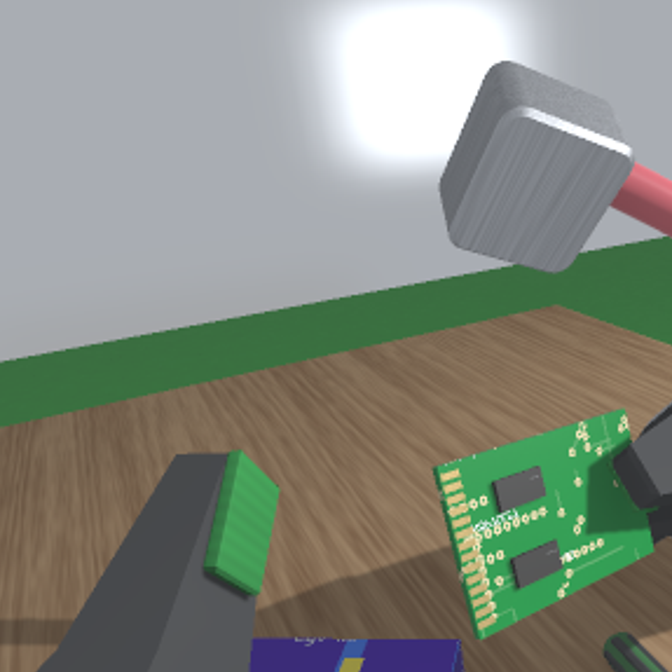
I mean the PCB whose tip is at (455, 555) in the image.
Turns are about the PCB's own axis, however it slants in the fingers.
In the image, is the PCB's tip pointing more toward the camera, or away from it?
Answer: Toward
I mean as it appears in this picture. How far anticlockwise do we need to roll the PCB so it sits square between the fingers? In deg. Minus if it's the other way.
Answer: 26
